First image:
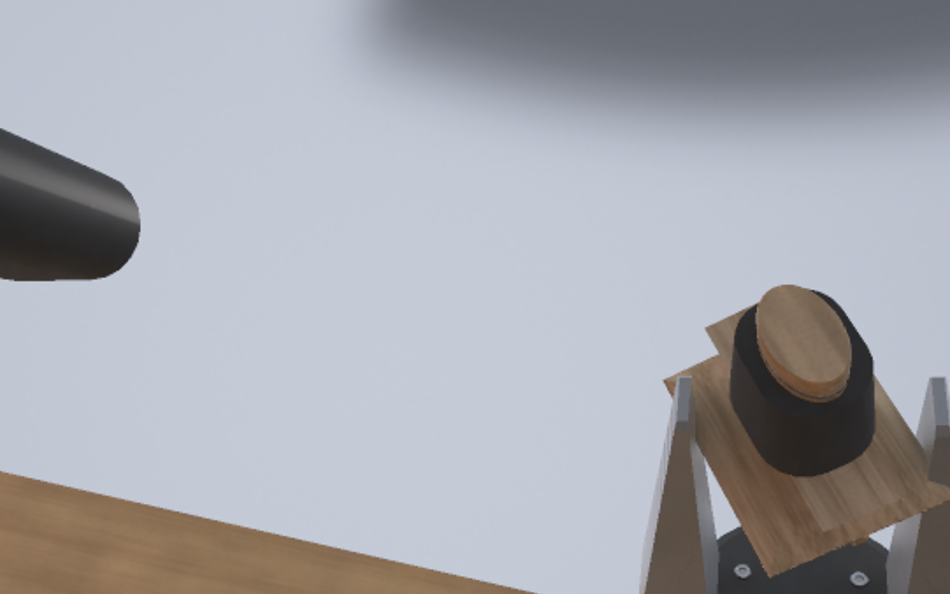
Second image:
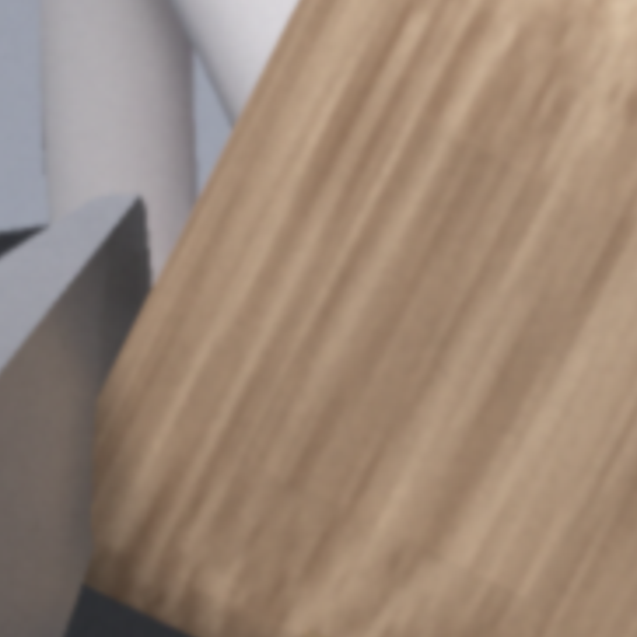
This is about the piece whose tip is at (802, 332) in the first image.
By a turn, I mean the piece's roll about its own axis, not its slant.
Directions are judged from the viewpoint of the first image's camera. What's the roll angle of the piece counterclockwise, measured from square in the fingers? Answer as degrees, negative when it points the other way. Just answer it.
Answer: 28
